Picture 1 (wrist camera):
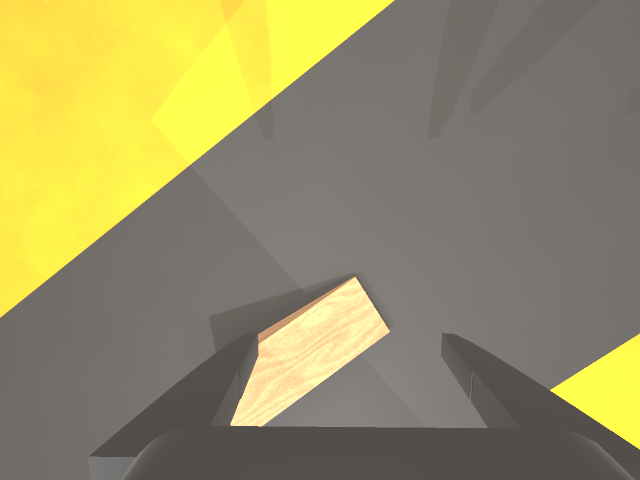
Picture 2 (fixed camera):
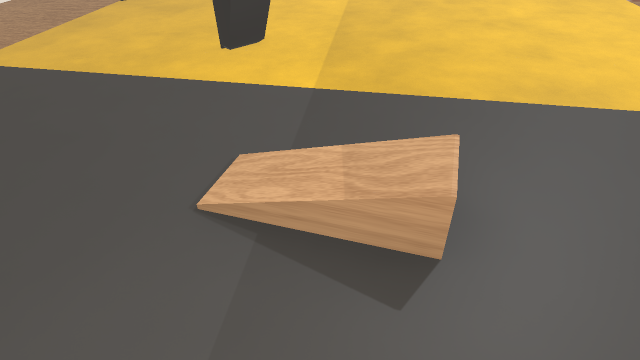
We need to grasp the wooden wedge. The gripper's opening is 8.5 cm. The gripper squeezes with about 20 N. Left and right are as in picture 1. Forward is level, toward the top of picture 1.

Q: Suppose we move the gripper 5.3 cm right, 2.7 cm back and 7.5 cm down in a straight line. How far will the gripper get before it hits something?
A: All the way
